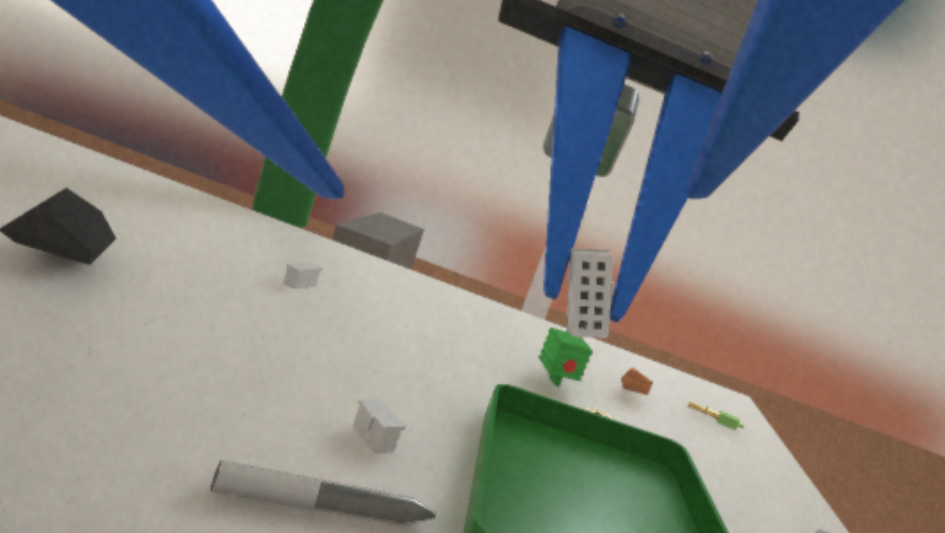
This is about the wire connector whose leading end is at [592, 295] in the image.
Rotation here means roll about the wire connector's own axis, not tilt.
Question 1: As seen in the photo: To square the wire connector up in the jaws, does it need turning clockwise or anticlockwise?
Clockwise
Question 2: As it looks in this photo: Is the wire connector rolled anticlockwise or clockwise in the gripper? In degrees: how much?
18° anticlockwise
